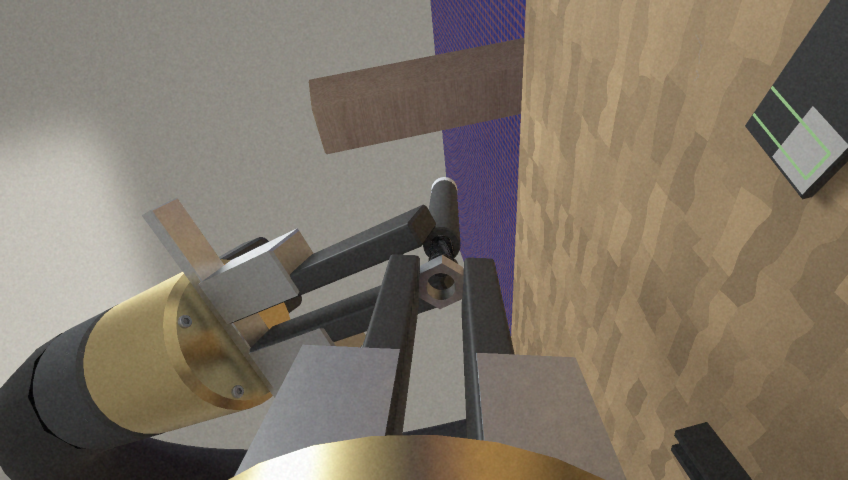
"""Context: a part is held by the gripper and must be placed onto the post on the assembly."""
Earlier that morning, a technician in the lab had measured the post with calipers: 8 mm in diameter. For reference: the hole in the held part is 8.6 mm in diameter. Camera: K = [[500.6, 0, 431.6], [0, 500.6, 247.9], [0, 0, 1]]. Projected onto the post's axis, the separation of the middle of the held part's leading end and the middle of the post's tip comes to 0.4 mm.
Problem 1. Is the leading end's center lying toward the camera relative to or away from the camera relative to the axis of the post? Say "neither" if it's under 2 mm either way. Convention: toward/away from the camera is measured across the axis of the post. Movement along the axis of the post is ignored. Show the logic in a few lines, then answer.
Leading end at (441, 277), post at (440, 265)
Gap along the axis ≈ 0.4 mm
Pushed straight on, it lands at (441, 276)
Its miss has a component of 10.6 px away from the camera
Scale that way ≈ 3.09 px/mm
Offset = 10.6 / 3.09 = 3.4 mm
=> Away
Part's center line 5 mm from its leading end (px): (441, 284)
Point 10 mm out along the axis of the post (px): (440, 278)
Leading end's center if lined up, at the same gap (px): (440, 266)
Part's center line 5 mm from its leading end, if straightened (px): (441, 283)
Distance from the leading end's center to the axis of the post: 3.5 mm
